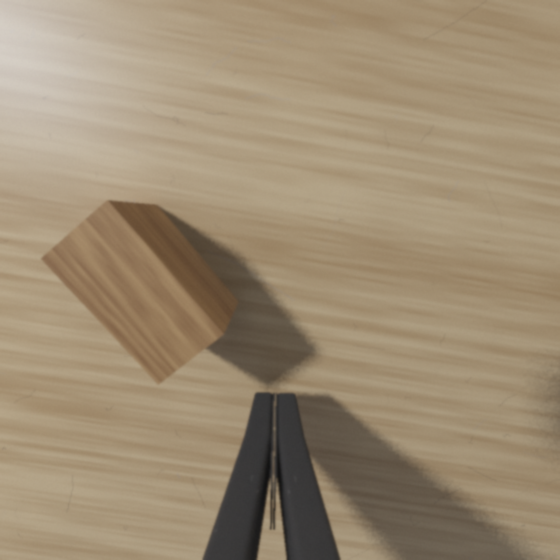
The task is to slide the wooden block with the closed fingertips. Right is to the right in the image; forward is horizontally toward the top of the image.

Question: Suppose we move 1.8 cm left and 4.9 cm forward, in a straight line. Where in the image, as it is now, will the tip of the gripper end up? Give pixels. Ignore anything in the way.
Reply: [218, 273]

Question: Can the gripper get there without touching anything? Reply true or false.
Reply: false

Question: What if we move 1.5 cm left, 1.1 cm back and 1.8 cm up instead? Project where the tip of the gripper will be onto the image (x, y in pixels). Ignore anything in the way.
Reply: [224, 479]

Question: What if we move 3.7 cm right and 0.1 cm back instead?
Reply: [381, 416]
